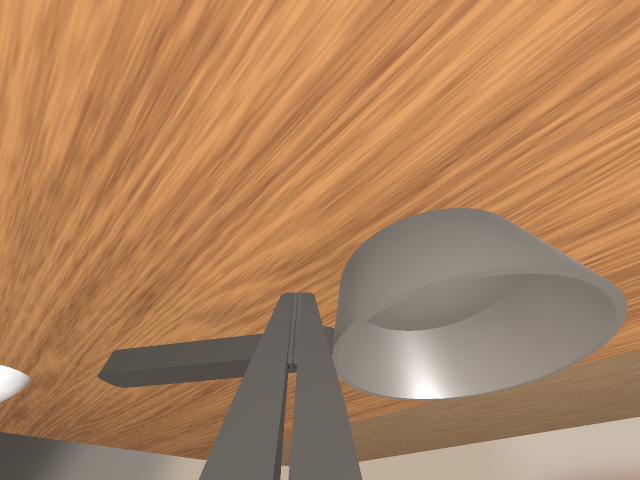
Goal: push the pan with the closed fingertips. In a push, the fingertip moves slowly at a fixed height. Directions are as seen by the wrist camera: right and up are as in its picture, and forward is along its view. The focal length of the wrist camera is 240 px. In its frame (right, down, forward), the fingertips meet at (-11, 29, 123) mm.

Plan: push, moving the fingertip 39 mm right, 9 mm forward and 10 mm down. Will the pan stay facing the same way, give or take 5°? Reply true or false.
true

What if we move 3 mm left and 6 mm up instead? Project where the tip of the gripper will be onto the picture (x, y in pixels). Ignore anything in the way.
(293, 284)

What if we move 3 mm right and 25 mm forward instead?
(306, 286)
